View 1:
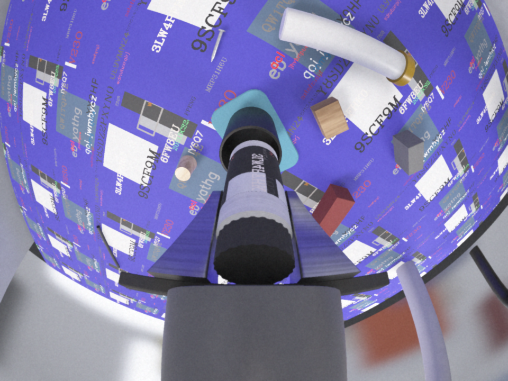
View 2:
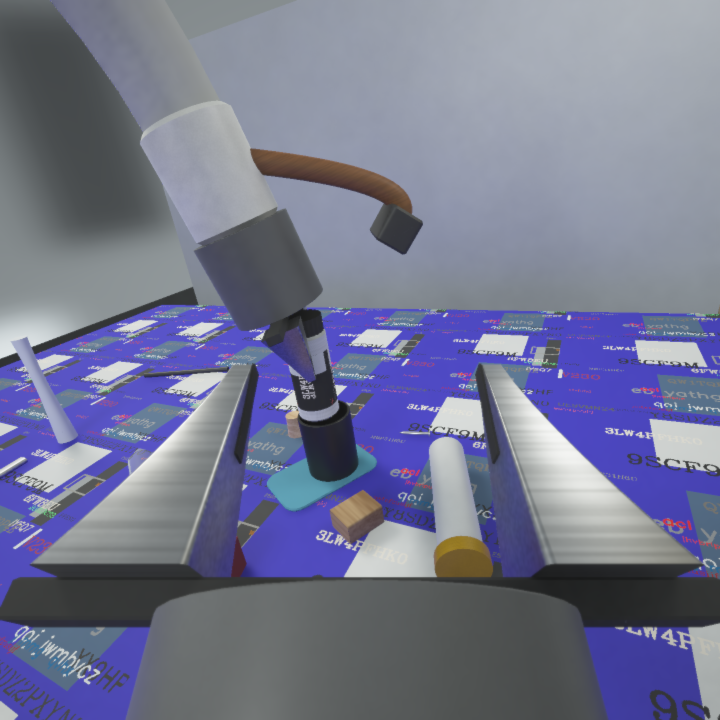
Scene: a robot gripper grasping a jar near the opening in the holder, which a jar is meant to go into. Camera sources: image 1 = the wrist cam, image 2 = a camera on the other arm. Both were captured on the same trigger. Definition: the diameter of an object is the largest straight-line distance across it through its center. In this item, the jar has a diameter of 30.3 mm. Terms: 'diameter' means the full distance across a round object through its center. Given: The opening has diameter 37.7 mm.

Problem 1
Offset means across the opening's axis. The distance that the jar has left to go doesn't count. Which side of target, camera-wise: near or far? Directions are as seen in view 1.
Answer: Far.
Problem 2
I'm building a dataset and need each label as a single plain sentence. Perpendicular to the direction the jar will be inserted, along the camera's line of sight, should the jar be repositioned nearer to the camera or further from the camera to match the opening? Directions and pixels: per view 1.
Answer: It should be repositioned nearer to the camera.
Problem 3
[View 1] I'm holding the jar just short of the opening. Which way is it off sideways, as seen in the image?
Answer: Right.
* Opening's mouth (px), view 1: [250, 155]
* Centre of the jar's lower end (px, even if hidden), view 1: [253, 160]
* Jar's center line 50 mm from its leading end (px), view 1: [254, 215]
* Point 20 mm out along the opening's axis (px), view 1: [250, 172]
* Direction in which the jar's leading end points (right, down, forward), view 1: [0.00, -0.60, 0.80]
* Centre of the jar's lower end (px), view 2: [319, 412]
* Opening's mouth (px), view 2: [323, 412]
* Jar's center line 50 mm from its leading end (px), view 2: [307, 352]
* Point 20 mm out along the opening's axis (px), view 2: [319, 389]
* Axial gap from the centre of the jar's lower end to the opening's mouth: 1.9 mm
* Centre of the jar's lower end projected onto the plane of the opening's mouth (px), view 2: [320, 414]
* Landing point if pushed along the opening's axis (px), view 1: [253, 159]
